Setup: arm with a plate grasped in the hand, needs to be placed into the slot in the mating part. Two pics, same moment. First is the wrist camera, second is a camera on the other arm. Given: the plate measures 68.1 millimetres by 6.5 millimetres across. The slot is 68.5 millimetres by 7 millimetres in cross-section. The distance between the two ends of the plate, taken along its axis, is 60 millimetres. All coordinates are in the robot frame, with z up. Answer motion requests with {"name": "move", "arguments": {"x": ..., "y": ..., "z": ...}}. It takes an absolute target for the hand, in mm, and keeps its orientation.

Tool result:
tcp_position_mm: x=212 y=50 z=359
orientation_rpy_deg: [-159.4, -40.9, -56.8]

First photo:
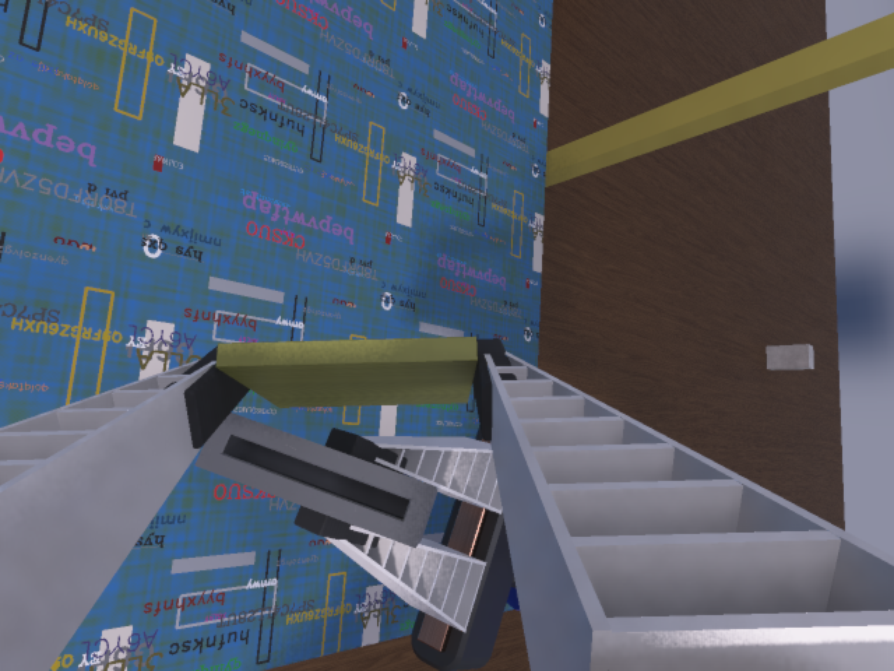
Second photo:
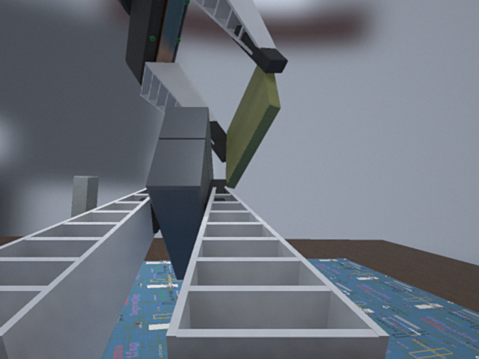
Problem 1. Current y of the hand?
50 mm
